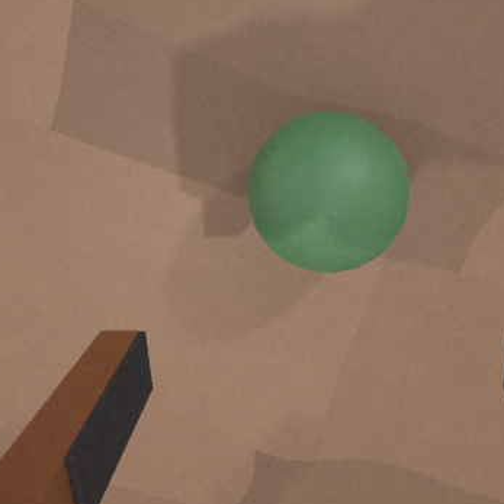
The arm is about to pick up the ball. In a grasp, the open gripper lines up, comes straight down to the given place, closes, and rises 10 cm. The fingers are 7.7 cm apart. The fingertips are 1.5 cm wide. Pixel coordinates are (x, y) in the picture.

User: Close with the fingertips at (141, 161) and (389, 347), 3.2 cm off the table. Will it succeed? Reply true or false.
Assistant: false
